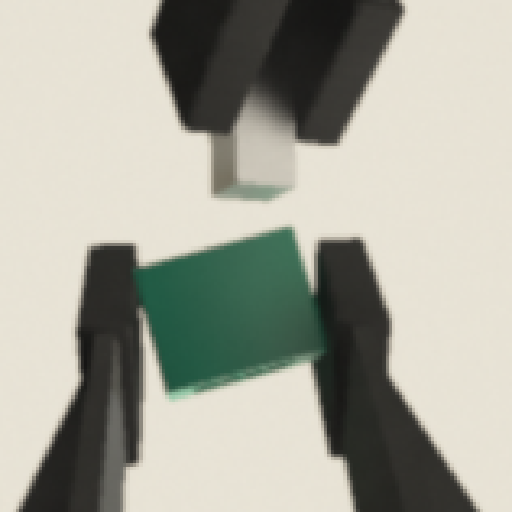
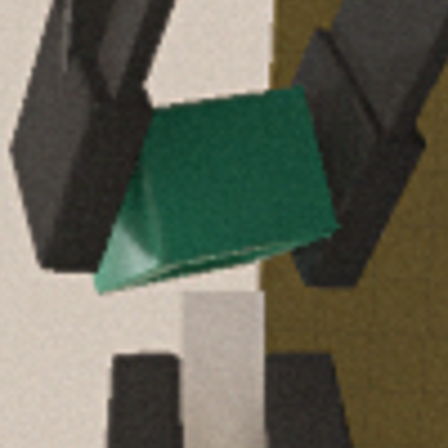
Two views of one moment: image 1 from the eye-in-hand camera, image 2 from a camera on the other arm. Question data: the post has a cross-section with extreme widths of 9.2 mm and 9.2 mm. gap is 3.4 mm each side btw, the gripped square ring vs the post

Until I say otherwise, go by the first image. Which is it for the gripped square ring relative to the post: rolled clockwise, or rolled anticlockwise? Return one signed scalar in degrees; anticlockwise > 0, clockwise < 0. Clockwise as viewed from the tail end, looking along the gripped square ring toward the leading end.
22
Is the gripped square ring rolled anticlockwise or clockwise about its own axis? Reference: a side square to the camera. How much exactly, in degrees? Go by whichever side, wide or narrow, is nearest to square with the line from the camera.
Clockwise, 4°
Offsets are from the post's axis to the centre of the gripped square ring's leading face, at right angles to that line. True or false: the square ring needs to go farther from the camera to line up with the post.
False
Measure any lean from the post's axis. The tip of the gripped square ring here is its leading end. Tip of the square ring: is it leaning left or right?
Left.
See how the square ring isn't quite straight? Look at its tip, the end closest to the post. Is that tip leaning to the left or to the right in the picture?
Left
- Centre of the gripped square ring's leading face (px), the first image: [211, 261]
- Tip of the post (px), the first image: [253, 192]
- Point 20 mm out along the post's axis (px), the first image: [259, 332]
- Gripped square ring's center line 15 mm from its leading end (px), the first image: [238, 353]
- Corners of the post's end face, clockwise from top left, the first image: [211, 197], [237, 182], [297, 187], [268, 202]
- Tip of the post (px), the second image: [220, 298]
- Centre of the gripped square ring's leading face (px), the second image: [214, 264]
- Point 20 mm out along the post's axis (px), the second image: [219, 129]
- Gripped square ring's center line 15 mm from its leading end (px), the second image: [186, 150]
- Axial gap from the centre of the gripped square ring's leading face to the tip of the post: 6.9 mm
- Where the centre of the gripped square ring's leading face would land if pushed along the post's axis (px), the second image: [214, 318]
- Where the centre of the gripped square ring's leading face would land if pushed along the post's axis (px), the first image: [210, 217]
